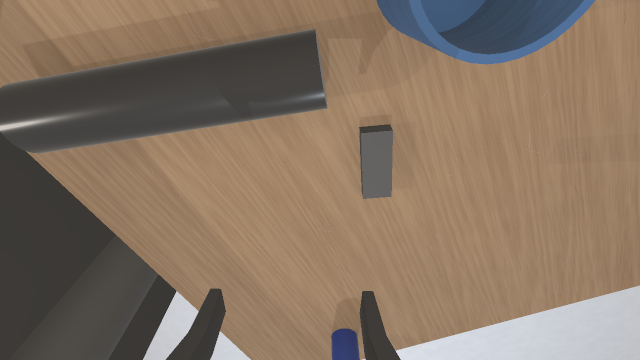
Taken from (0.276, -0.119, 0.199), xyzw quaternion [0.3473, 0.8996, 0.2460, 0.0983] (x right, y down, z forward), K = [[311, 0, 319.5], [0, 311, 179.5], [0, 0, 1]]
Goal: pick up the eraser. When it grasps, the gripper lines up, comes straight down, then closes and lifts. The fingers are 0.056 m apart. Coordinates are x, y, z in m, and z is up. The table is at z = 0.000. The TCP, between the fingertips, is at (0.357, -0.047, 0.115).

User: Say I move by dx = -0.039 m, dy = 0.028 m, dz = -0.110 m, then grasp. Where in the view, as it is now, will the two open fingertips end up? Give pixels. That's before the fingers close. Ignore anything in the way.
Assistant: (332, 164) and (412, 165)

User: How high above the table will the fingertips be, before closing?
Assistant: 0.005 m

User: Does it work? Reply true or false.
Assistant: true
